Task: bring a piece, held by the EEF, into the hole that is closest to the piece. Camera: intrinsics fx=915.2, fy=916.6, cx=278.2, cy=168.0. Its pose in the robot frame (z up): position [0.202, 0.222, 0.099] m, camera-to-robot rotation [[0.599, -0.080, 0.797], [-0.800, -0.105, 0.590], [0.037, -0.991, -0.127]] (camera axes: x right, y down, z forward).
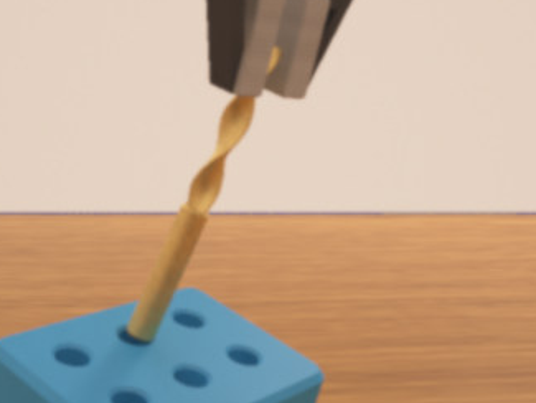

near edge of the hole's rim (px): (133,343)

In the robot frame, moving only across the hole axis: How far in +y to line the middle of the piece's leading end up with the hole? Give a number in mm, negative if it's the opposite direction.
1
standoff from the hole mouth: 1 mm

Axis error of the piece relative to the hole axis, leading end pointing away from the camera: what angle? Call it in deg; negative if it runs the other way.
-8
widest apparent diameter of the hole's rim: 34 px
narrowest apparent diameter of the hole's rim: 17 px

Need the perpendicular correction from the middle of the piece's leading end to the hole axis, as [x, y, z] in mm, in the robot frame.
[0.2, 1.3, 0.4]

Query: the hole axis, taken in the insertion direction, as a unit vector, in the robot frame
[0.00, 0.28, -0.96]
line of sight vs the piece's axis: 70°

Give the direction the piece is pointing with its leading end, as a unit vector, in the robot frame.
[-0.22, 0.31, -0.93]
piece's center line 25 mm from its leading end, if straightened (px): (166,229)
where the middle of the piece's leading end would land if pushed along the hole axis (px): (138,338)
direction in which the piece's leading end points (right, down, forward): [-0.41, 0.90, 0.13]
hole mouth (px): (135,335)
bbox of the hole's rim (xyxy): [118, 326, 151, 344]

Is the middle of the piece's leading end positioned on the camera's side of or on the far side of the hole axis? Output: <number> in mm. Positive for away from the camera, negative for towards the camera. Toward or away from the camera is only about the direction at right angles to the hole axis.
-1
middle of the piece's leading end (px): (139,335)

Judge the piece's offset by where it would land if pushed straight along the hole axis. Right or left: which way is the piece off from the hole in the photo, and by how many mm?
Right, 1 mm

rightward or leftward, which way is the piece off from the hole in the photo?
rightward
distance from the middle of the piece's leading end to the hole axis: 1 mm
